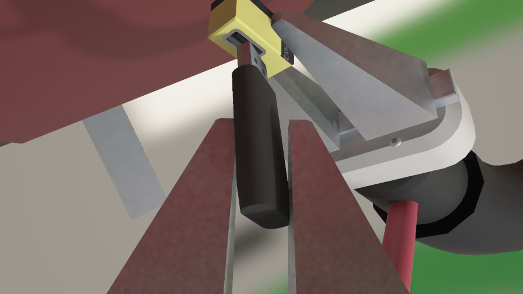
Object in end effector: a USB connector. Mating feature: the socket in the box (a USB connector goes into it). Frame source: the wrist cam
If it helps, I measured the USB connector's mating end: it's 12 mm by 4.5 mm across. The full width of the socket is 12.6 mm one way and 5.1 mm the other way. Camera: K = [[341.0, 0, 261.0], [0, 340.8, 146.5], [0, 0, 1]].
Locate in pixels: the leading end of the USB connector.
(251, 56)
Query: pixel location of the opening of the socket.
(244, 45)
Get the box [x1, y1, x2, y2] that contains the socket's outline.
[225, 30, 263, 58]
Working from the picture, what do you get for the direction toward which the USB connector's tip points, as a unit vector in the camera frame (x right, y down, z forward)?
[-0.08, -0.83, 0.55]
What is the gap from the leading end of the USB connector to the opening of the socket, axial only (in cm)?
0.67 cm
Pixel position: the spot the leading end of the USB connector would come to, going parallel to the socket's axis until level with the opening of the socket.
(252, 40)
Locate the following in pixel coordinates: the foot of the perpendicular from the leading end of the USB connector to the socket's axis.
(243, 61)
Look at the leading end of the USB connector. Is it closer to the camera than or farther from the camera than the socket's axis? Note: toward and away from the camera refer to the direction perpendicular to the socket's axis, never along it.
closer
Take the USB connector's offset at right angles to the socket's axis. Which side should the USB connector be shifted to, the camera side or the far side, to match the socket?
The far side, 2.6 mm.
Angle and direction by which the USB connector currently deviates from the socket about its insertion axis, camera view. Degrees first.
17° clockwise
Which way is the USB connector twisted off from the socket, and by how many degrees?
Clockwise, 17°
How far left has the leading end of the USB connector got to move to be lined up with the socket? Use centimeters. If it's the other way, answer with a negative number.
0.24
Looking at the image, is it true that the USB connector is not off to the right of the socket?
No
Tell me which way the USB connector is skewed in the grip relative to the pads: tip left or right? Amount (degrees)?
left, 6°
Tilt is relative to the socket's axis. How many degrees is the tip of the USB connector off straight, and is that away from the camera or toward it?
7°, away from the camera
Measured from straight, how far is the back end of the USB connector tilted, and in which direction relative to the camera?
7°, toward the camera
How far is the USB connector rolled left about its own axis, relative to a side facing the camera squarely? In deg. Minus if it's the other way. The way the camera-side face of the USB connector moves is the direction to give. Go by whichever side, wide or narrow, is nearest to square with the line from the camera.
23
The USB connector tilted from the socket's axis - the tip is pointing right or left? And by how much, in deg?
left, 5°
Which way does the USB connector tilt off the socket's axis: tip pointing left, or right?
left
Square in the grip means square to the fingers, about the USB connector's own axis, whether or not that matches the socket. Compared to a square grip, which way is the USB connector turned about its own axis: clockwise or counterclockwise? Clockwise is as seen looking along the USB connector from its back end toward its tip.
counterclockwise
